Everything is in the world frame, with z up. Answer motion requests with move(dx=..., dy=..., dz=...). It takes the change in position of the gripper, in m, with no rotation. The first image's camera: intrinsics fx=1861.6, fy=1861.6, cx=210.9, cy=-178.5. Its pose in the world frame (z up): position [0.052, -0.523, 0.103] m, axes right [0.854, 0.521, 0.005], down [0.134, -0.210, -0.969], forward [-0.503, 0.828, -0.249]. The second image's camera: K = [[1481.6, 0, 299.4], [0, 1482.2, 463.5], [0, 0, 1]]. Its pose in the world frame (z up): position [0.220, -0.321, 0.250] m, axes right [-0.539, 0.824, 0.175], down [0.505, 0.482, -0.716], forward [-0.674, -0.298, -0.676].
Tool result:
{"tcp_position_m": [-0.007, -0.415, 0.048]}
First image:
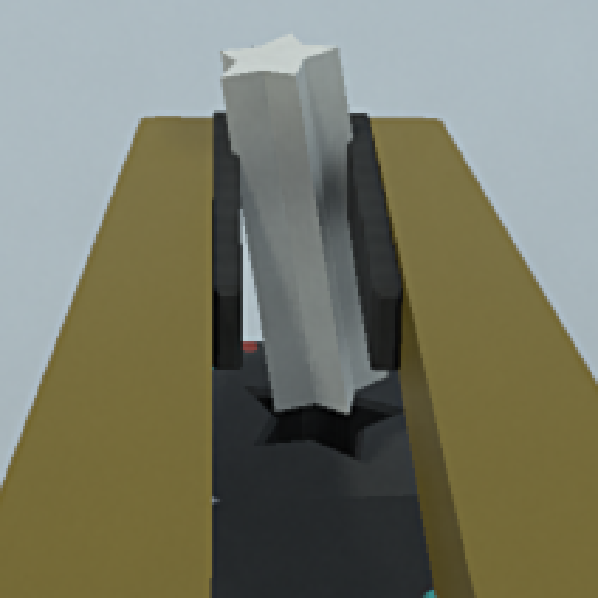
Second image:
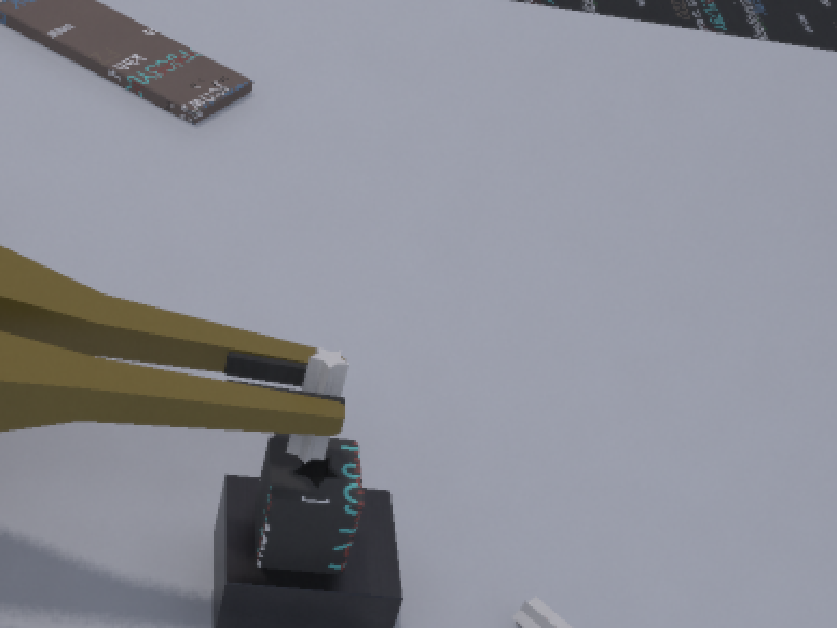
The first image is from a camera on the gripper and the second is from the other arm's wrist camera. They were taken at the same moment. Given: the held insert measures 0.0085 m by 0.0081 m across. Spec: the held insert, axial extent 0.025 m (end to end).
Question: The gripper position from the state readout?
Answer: [-0.007, -0.415, 0.048]

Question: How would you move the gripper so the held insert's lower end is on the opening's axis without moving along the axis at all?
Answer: move(dx=-0.002, dy=0.003, dz=0.000)

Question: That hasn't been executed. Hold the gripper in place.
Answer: move(dx=0.000, dy=0.000, dz=0.000)
